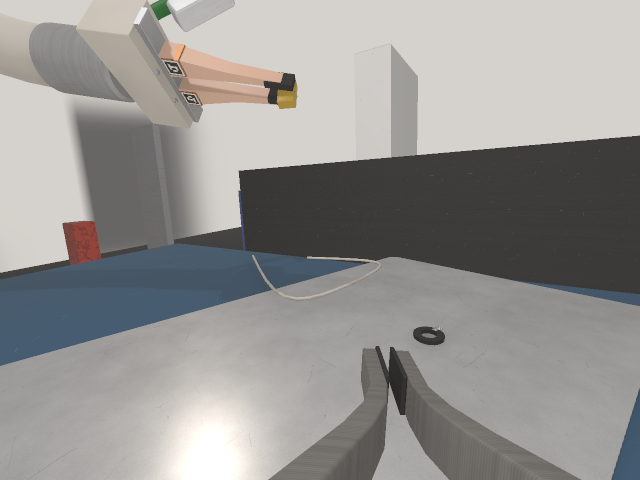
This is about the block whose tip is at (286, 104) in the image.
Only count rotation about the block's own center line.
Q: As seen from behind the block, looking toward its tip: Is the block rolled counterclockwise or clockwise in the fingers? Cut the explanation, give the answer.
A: clockwise
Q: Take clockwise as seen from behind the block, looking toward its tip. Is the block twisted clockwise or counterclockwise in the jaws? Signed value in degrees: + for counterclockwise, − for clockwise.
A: -7
